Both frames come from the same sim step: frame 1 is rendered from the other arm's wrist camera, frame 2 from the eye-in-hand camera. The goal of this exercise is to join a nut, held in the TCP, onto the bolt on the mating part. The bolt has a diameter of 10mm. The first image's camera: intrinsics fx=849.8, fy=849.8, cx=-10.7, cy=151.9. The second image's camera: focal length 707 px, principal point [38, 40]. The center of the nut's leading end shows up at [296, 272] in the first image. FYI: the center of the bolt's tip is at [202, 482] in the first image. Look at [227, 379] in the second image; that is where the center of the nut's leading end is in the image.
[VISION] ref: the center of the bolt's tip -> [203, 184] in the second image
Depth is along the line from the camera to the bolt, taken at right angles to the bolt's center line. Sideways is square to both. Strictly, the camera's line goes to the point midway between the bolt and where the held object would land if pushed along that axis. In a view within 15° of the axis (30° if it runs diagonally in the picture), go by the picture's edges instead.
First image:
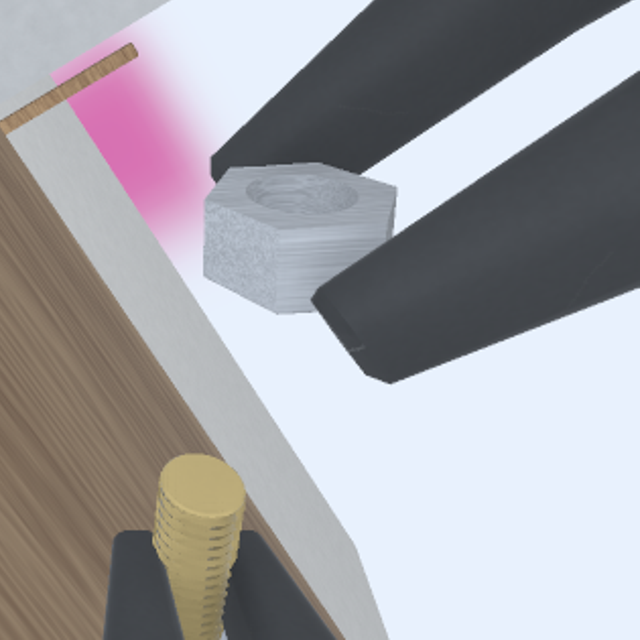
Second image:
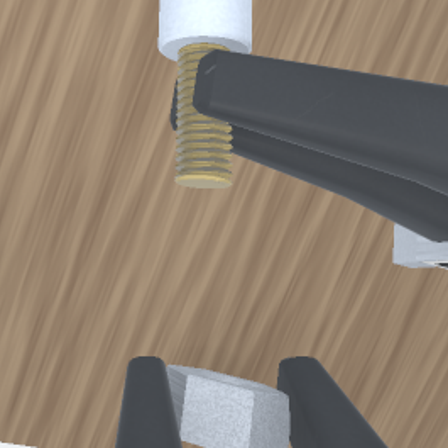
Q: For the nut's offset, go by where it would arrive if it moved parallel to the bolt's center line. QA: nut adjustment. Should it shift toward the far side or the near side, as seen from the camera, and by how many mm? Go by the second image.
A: Far side, 5 mm
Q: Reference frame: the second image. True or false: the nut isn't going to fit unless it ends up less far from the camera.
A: False
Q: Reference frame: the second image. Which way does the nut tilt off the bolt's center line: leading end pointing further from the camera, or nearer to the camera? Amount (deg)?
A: nearer, 1°
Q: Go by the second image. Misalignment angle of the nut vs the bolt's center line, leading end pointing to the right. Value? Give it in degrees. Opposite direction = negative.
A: +7
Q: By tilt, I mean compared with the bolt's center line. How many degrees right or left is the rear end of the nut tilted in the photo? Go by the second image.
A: 7° left.
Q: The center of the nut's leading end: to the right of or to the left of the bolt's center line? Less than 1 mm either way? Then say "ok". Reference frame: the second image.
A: right
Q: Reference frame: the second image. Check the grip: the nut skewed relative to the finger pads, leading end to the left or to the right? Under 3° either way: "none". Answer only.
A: right
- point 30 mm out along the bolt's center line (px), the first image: [234, 260]
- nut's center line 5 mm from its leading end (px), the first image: [299, 226]
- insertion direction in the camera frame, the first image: [0.00, 0.91, 0.42]
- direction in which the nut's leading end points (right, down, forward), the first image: [0.06, 0.95, 0.32]
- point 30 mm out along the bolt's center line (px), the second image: [201, 376]
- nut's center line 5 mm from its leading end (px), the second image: [223, 415]
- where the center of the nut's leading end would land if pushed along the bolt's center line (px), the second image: [227, 180]
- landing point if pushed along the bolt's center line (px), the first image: [257, 494]
